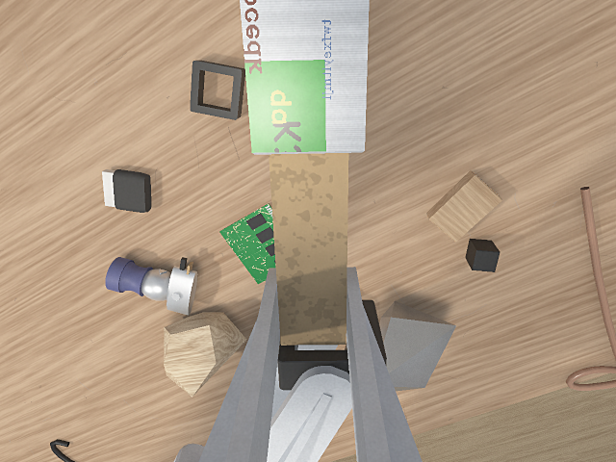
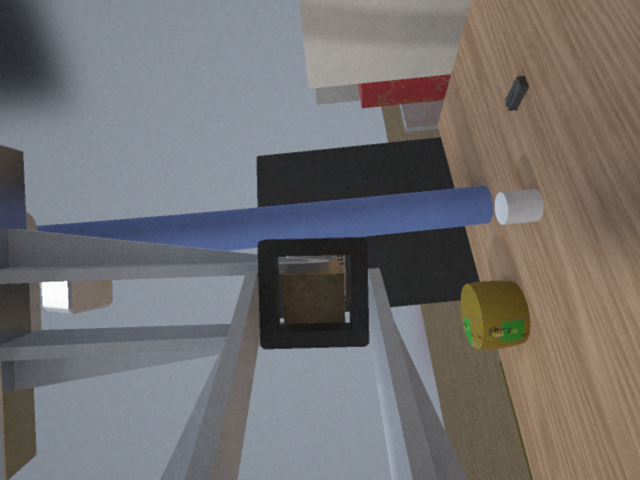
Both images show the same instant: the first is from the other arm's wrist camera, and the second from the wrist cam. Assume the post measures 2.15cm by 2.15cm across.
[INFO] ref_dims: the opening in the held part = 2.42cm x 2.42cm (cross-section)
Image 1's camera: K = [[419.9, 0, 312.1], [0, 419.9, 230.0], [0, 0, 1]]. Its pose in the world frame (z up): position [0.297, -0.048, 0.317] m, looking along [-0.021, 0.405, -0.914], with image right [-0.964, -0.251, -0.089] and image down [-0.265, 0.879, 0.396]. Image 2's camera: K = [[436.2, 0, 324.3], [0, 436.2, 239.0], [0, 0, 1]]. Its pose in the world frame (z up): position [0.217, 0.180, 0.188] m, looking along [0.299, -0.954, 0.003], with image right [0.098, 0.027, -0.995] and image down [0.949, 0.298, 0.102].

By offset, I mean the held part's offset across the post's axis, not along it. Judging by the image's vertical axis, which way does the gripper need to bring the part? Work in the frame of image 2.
Down
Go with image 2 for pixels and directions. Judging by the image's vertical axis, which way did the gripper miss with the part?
Up
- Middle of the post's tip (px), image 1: (313, 325)
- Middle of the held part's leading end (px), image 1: (330, 327)
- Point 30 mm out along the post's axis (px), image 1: (315, 389)
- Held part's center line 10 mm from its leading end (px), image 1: (330, 349)
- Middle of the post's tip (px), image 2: (314, 305)
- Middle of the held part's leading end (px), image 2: (314, 288)
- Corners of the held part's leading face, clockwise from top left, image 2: (262, 239), (363, 236), (365, 337), (265, 340)
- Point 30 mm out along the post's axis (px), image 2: (312, 324)
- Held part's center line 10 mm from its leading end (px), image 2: (313, 292)
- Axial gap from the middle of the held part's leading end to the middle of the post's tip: 1 mm
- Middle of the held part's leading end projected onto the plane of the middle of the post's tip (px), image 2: (314, 288)
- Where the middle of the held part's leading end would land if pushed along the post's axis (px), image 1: (330, 324)
